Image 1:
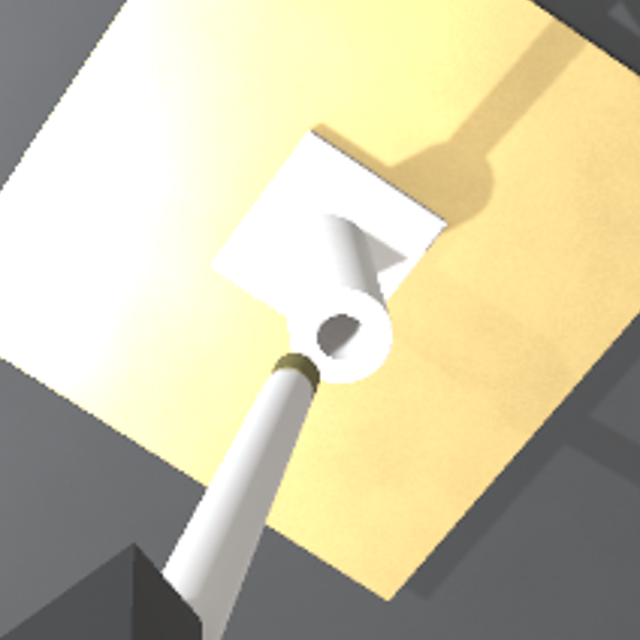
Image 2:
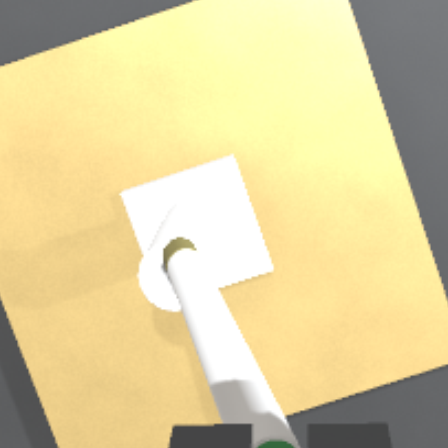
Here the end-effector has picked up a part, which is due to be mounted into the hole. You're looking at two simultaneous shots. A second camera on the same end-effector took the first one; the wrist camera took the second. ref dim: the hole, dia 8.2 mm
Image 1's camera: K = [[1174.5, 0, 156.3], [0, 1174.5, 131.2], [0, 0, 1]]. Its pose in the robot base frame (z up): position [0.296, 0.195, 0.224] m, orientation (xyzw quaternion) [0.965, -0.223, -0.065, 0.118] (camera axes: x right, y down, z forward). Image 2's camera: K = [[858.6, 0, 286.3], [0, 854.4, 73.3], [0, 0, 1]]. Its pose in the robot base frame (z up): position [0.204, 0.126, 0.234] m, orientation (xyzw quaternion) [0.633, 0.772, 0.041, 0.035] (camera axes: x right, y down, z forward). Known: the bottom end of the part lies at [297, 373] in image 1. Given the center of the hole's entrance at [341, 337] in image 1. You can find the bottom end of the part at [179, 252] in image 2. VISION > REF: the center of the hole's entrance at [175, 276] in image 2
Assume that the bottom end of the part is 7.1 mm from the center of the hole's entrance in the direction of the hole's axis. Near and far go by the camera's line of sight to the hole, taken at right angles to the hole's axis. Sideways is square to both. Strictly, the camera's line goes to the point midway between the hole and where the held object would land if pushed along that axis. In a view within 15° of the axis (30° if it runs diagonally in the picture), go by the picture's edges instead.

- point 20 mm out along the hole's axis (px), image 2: [162, 310]

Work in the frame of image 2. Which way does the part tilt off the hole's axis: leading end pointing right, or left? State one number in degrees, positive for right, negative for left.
-12

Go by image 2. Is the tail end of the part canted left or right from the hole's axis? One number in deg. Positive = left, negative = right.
-12

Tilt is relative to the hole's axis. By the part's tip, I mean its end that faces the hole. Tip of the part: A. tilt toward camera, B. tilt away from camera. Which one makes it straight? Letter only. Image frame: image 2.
A
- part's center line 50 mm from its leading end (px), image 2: [216, 338]
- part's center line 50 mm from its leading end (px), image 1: [242, 492]
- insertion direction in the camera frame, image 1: [0.07, -0.26, 0.96]

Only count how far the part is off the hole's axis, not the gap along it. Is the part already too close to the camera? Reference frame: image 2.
Yes

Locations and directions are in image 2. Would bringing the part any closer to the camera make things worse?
Yes
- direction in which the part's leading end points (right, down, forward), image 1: [0.24, -0.08, 0.97]
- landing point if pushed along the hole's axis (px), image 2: [183, 243]
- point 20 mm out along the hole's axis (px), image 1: [352, 395]
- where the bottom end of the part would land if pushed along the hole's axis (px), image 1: [295, 354]
